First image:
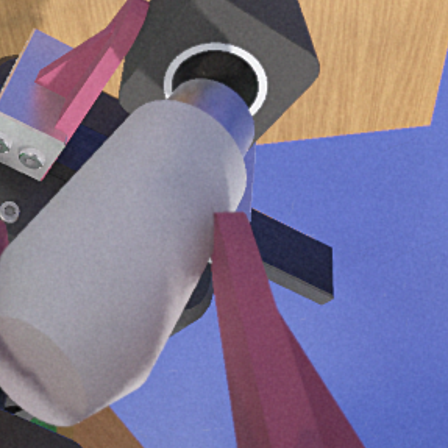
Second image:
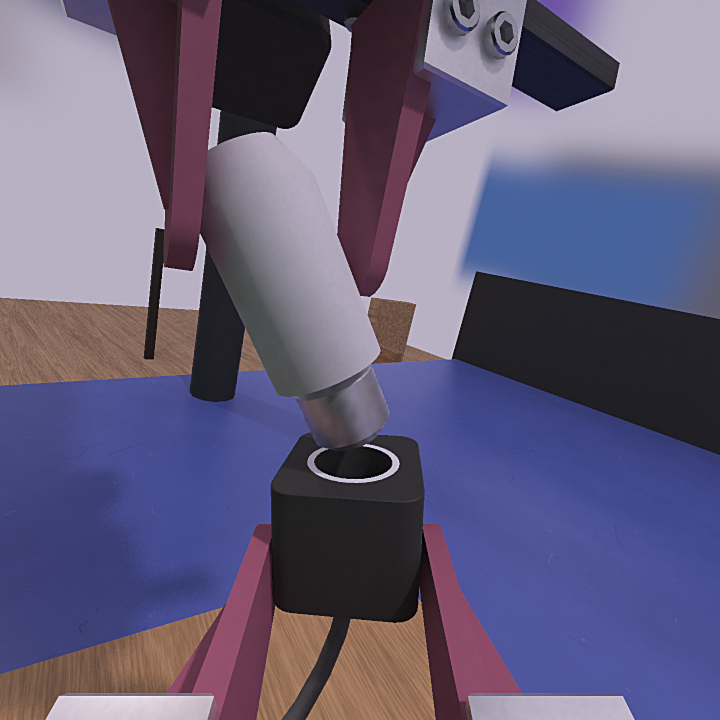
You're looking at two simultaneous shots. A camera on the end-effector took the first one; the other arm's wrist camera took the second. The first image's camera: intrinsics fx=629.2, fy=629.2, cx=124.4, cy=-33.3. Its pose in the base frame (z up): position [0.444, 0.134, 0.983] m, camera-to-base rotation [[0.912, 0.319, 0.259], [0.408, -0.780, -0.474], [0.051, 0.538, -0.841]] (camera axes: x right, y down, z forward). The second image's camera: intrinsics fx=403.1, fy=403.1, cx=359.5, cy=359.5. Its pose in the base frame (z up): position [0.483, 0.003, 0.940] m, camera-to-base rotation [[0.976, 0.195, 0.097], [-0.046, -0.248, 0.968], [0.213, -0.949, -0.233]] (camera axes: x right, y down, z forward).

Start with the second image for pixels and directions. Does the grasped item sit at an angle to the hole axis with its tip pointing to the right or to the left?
right
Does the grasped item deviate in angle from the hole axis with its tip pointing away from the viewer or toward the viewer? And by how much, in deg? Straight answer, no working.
away, 7°
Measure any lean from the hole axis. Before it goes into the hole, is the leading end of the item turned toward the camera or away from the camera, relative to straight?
away
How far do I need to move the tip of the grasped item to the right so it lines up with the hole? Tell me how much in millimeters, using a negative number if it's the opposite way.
0
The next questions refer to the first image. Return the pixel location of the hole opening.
(214, 86)
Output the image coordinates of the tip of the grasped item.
(215, 113)
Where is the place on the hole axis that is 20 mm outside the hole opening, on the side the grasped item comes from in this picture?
(220, 168)
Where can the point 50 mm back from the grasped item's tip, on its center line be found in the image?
(37, 362)
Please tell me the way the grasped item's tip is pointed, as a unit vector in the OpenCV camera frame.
[0.47, -0.31, 0.83]
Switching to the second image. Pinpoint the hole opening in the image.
(353, 460)
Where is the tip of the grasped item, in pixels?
(356, 434)
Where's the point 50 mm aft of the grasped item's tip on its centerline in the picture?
(238, 158)
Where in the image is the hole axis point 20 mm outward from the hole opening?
(355, 358)
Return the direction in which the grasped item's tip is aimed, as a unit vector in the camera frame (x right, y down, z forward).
[0.36, 0.89, 0.29]
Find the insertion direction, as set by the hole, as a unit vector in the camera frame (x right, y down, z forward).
[-0.02, 0.98, 0.18]
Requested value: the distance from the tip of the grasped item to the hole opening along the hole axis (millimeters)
6 mm
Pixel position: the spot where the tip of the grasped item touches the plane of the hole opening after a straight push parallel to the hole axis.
(355, 463)
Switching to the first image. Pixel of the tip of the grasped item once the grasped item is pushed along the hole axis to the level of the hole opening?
(213, 92)
